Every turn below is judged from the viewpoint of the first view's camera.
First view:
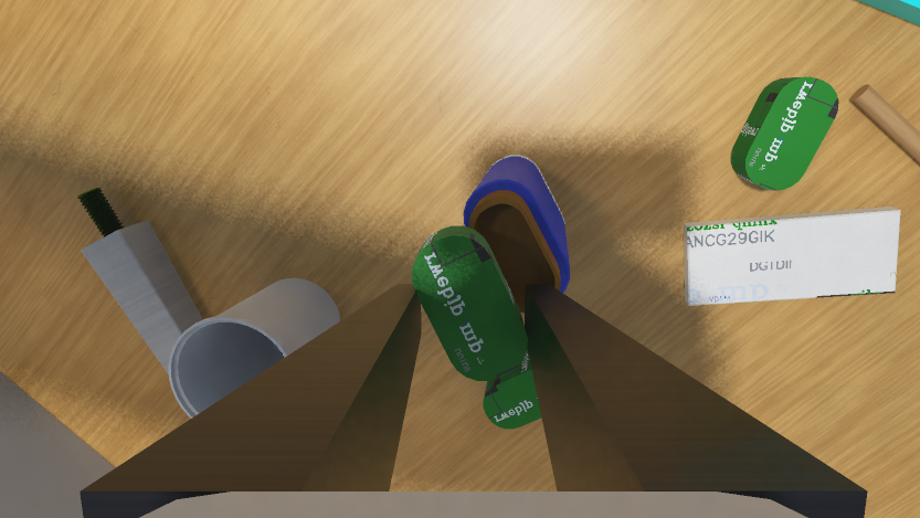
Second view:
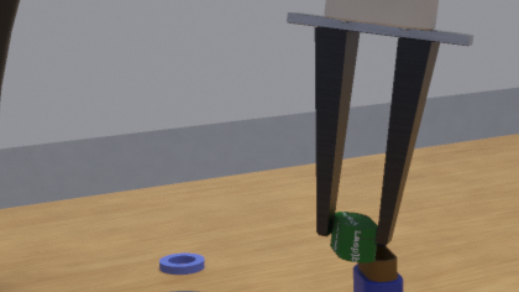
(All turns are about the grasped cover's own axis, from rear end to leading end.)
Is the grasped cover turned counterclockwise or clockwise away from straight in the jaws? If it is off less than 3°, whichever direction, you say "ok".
counterclockwise

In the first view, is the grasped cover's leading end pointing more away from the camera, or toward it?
away
